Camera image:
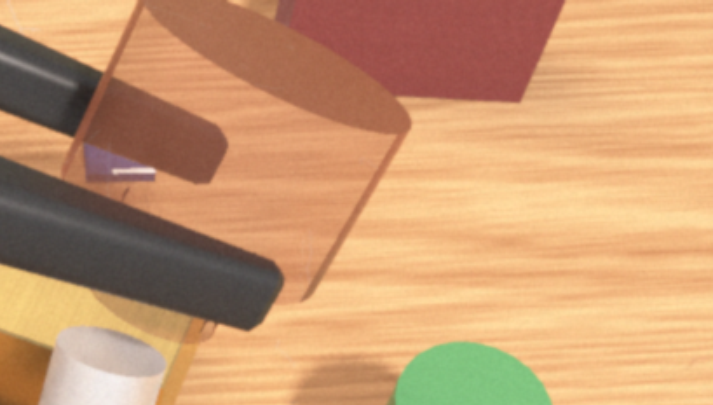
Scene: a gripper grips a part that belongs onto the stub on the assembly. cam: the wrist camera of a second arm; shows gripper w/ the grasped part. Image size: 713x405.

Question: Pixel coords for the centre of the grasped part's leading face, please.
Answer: (148, 302)

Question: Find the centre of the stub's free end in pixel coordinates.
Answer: (111, 350)

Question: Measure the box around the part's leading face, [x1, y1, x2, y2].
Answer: [84, 262, 212, 344]

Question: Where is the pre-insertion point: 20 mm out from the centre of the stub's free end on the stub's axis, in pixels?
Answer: (142, 242)

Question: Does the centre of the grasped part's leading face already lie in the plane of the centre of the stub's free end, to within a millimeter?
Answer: No

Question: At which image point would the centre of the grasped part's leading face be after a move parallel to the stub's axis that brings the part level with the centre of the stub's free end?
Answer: (134, 351)

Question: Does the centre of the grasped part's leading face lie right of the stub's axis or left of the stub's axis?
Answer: Right

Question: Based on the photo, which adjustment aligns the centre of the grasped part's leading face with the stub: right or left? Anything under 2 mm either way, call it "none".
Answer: Left

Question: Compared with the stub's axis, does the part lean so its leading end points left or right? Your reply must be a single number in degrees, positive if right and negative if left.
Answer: -10

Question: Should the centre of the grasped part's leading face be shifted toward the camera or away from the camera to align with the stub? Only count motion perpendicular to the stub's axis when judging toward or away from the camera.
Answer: Toward

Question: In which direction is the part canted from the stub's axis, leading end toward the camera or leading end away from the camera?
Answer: Away

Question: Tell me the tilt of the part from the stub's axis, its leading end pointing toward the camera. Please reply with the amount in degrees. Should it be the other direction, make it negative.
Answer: -4

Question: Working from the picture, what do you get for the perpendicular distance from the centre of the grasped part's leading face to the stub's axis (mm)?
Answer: 4.6 mm
